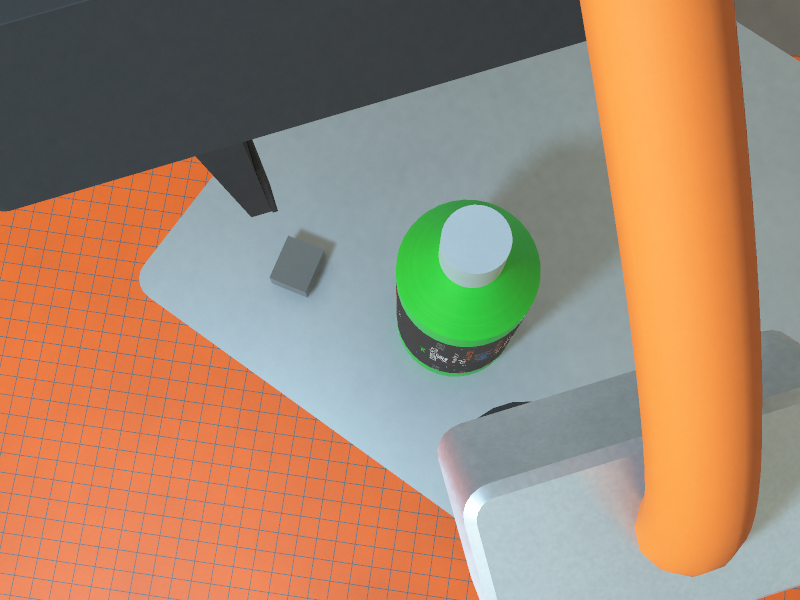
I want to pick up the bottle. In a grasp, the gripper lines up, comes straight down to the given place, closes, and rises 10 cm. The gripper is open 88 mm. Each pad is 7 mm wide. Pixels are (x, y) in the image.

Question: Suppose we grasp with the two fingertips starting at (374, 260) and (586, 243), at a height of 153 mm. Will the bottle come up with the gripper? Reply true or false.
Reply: true
